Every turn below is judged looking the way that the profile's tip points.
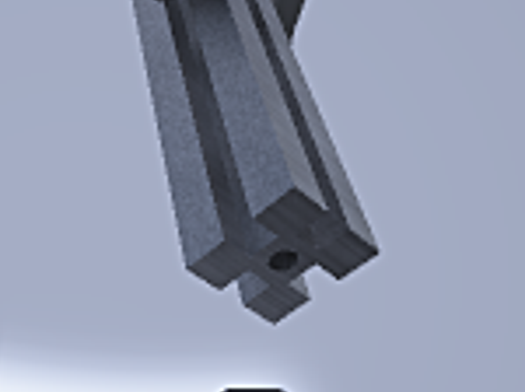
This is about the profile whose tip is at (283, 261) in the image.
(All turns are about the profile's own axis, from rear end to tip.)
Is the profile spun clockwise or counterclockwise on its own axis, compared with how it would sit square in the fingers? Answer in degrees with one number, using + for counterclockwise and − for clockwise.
-13

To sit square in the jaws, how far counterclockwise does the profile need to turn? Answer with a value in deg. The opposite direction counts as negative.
13
